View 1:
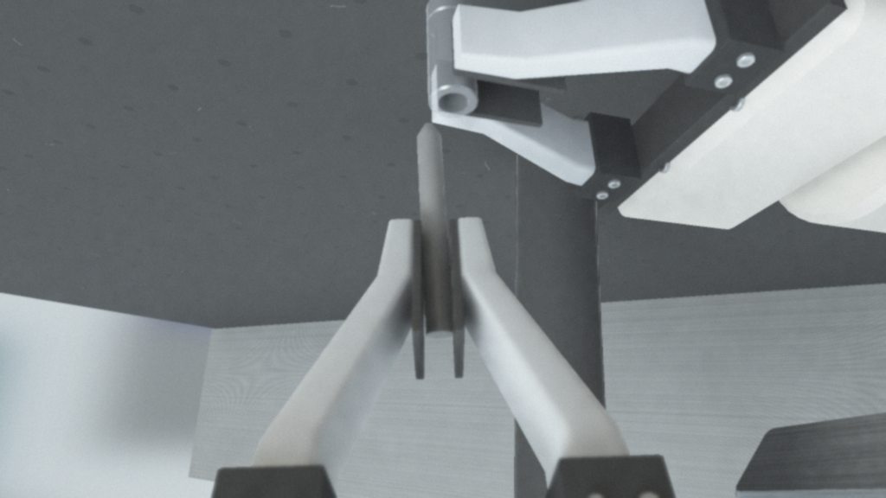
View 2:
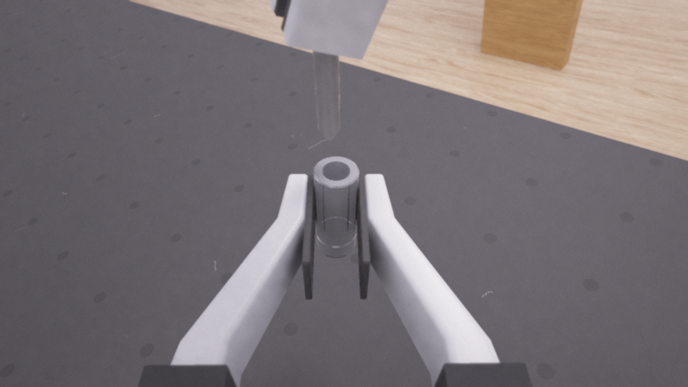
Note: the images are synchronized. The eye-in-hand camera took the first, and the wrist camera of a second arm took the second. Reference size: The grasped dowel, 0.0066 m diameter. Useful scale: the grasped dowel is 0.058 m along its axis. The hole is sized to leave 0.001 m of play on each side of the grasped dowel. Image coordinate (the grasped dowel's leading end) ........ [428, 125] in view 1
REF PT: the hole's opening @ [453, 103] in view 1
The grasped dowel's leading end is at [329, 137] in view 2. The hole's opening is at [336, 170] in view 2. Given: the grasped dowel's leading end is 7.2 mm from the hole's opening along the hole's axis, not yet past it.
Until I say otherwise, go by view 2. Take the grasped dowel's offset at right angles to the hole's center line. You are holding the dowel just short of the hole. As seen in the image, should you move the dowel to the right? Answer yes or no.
Yes
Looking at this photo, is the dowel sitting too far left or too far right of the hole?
It's sitting too far left.
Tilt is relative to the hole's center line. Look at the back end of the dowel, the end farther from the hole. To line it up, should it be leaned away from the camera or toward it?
Away
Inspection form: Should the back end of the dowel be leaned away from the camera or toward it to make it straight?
The back end should be leaned 2° away from the camera.
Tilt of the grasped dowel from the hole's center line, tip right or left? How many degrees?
Right, 1°
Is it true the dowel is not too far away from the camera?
No
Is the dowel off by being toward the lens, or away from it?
Away from the lens, 6.7 mm.
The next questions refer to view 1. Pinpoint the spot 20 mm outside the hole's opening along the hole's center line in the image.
[455, 164]
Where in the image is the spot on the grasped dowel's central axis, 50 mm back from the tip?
[438, 301]
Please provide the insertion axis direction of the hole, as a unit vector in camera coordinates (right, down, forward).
[-0.03, -0.91, 0.41]
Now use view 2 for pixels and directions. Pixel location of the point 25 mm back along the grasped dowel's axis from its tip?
[326, 63]
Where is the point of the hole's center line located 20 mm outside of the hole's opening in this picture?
[336, 116]
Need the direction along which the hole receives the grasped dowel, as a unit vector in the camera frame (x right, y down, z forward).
[-0.01, 0.69, 0.72]
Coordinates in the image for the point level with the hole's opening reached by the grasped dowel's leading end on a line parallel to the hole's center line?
[329, 156]
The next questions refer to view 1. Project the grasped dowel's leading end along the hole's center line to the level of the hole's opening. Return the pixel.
[428, 103]
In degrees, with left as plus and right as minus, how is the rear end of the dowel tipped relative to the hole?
-2°
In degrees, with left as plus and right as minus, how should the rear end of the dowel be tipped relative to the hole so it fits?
+2°
